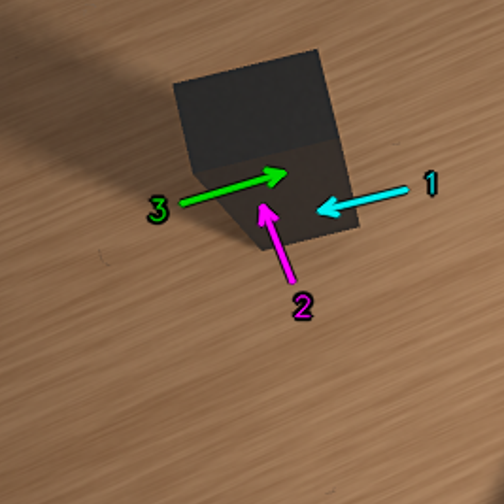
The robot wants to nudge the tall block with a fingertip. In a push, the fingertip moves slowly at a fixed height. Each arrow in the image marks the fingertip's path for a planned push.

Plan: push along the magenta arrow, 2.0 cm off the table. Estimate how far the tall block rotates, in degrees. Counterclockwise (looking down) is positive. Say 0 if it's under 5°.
-30
